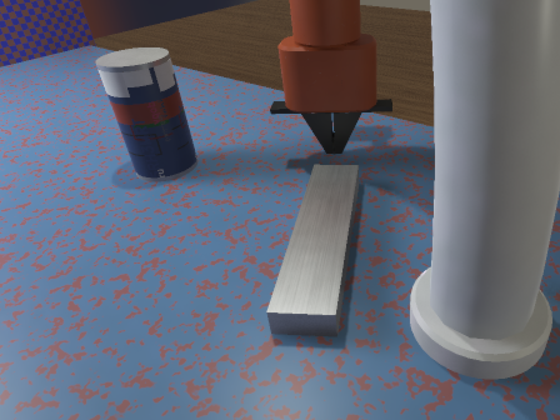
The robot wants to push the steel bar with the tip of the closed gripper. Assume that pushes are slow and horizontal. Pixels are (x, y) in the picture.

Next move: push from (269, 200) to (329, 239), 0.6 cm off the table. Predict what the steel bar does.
It slides, and turns clockwise by about 10° (seen from above).
